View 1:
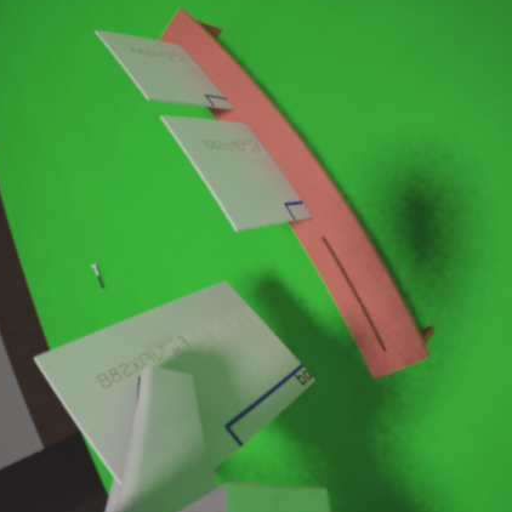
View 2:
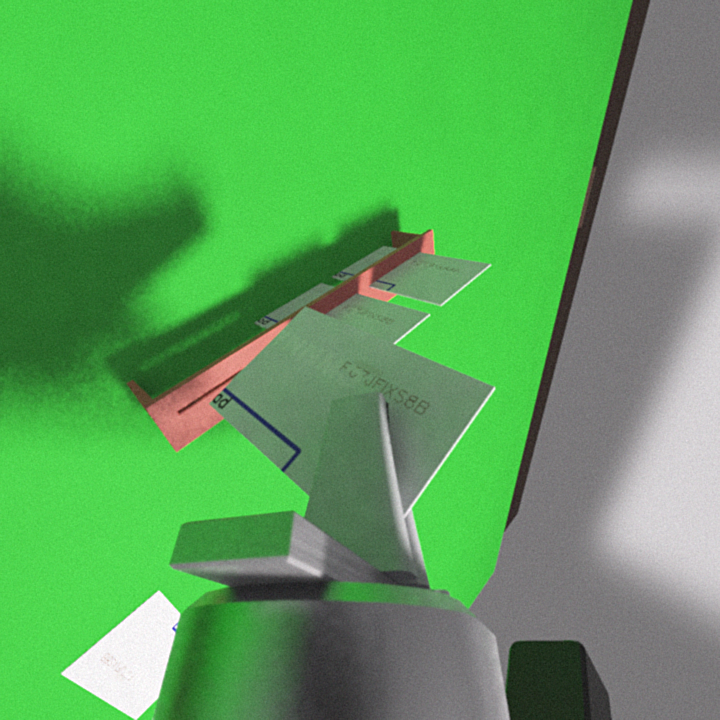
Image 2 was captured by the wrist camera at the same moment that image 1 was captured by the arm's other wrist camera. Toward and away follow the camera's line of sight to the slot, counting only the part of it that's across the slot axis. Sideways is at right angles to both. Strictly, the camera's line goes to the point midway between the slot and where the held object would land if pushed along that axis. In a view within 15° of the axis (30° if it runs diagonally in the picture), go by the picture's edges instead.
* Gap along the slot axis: 32.4 mm
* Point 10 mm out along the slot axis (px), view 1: (345, 299)
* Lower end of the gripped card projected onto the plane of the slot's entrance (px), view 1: (308, 307)
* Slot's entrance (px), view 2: (231, 378)
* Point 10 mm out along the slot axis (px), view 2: (242, 386)
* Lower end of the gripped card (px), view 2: (259, 352)
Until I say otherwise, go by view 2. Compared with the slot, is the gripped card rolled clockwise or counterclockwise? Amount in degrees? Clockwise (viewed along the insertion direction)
Counterclockwise, 16°
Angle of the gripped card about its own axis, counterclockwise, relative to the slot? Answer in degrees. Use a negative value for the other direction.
16
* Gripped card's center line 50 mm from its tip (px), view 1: (182, 381)
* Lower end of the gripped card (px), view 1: (269, 329)
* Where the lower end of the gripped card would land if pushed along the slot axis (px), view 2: (219, 331)
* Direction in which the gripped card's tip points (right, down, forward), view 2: [-0.70, -0.35, 0.62]
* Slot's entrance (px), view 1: (354, 293)
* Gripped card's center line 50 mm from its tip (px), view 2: (345, 406)
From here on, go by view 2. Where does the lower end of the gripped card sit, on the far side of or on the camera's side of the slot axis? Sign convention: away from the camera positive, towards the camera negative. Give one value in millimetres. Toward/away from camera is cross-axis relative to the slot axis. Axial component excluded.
-19.3
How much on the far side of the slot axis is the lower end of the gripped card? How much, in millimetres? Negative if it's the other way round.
-19.3
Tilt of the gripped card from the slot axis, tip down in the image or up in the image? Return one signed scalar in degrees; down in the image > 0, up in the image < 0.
-2
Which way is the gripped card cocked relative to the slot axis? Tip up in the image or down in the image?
Up
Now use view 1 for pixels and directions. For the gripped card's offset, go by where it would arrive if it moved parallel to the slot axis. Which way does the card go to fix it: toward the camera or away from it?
Toward the camera, 24.5 mm.
